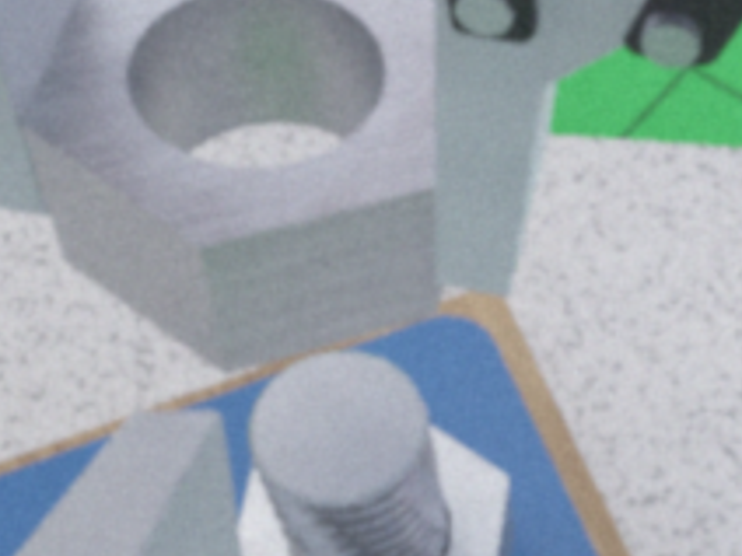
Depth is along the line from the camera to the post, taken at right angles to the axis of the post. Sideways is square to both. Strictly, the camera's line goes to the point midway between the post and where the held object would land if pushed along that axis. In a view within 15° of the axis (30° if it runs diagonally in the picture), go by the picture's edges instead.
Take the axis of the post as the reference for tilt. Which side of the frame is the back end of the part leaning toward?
Right
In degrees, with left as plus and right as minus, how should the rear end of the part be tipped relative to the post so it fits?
+6°
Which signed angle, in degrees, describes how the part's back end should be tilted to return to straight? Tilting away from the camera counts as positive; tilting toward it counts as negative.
-3°
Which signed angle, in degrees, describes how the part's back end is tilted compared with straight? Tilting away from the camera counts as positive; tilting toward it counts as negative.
+3°
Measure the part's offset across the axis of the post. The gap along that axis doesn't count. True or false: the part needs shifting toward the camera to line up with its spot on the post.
True
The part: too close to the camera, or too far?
Too far
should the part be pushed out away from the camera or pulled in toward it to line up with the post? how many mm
pulled in toward the camera, 1.1 mm
